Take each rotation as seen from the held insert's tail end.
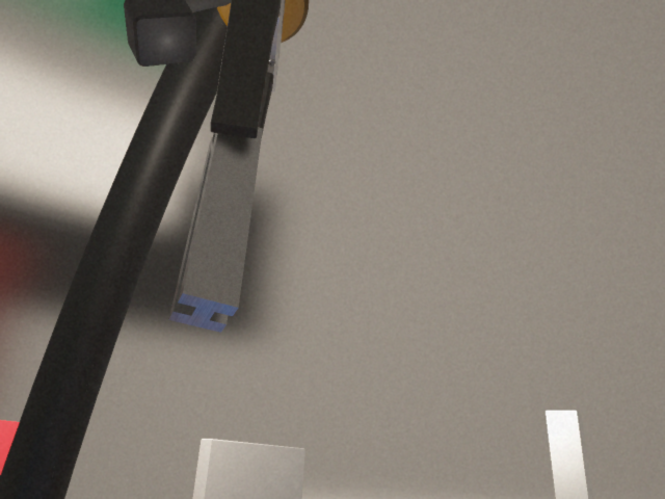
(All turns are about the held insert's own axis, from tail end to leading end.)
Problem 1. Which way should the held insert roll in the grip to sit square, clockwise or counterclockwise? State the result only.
Clockwise
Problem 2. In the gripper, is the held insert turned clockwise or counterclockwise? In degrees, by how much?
Counterclockwise, 17 degrees
